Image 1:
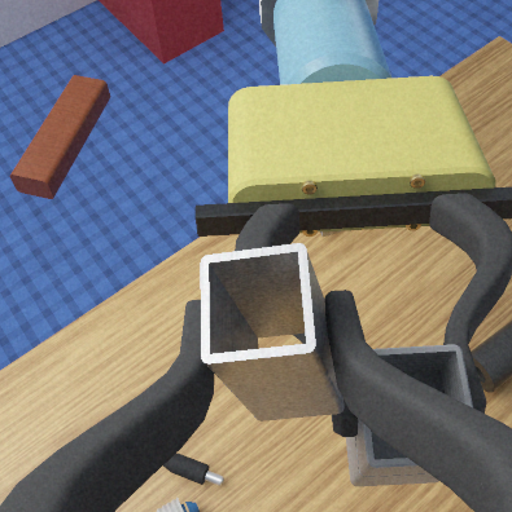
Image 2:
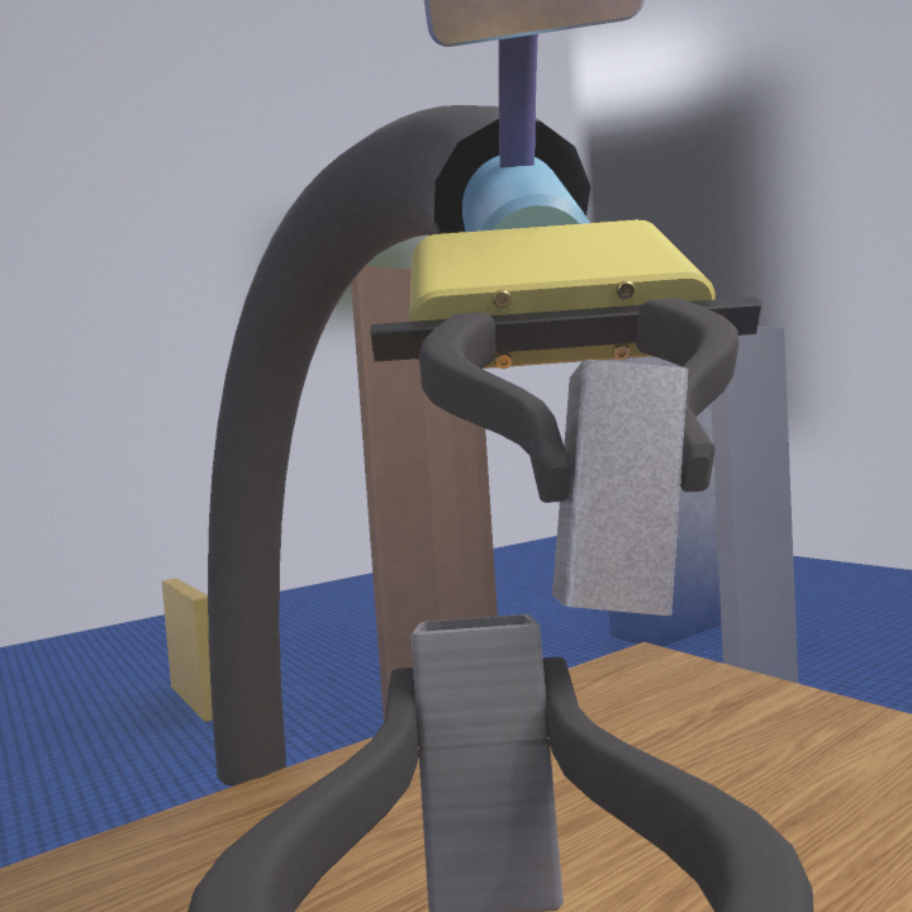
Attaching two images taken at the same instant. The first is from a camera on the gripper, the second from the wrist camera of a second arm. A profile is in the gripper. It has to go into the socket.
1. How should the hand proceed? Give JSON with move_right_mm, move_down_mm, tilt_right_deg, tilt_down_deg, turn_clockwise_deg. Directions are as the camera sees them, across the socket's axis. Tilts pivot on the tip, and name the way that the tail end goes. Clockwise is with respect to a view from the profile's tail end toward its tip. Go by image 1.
{"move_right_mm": 26.8, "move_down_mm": 6.7, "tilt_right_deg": 9, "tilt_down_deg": 3, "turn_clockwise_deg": 1}
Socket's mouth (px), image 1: (416, 403)
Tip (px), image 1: (295, 371)
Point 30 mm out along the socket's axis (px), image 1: (440, 375)
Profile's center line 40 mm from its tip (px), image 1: (261, 312)
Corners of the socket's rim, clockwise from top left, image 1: (361, 356), (455, 350), (475, 454), (374, 459)
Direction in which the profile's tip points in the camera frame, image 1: [0.21, 0.56, 0.80]
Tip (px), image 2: (608, 604)
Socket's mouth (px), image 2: (474, 622)
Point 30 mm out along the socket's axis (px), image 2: (464, 479)
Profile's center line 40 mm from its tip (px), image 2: (622, 404)
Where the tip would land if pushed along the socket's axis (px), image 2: (609, 616)
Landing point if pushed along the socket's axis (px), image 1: (295, 373)
